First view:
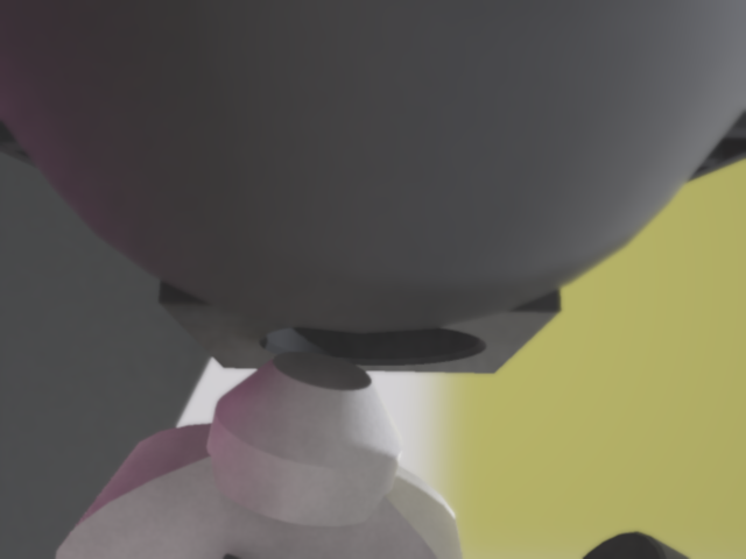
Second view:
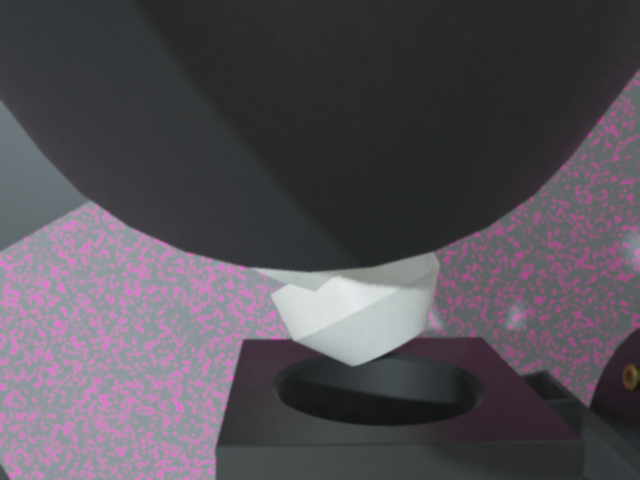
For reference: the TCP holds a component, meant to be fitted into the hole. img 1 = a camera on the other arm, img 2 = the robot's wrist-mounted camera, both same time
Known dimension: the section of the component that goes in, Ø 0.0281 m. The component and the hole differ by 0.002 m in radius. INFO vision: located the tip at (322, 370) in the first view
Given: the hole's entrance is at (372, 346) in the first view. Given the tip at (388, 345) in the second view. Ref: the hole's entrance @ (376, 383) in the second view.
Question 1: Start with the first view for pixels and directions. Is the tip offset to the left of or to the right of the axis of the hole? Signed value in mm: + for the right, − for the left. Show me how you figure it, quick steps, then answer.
Tip at (322, 370), hole at (372, 346)
Gap along the axis ≈ 4.1 mm
Pushed straight in, it lands at (323, 342)
Its miss has a component of 49.3 px to the left
Scale that way ≈ 6.75 px/mm
Offset = 49.3 / 6.75 = 7.3 mm
So: -7.3

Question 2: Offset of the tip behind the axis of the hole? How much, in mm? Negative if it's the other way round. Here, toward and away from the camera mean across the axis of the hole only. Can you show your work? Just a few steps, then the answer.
The first view: tip at (322, 370), hole at (372, 346)
The second view: tip at (388, 345), hole at (376, 383)
Let g be the gap along the axis, d the offset away from the first view's camera, and s the offset to the right in the first view
s ≈ -7.3 mm
In the first view it looks 3.5 mm out along the axis: 0.98 g + 0.19 d + 0.01 s = 3.5
In the second view it looks 2.0 mm across the axis (right is positive): -0.99 d + 0.11 s = 2.0
Solving: g = 4.2 mm, d = -2.8 mm
So: -2.8

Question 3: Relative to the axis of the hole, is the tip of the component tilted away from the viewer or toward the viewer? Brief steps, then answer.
If it were straight, the component would be seen about 81° from end-on
It's seen about 109° from end-on
Its tail end leans 109 - 81 = 28° away from the viewer, so its tip points toward the viewer
So: Toward

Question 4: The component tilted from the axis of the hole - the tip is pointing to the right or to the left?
Right

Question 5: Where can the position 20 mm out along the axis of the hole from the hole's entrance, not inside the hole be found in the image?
(370, 484)

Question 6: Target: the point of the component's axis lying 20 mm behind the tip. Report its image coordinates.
(293, 493)

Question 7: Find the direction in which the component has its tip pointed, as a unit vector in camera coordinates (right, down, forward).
[0.23, -0.95, -0.20]

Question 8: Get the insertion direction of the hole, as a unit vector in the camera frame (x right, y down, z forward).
[0.02, -0.96, 0.27]

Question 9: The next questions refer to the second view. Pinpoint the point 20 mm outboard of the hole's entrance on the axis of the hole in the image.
(378, 260)

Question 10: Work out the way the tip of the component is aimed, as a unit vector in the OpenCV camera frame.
[0.46, 0.88, -0.07]

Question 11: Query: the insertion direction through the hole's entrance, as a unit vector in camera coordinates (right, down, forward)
[0.00, 0.99, 0.14]

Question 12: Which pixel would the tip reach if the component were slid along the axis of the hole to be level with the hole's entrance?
(388, 368)
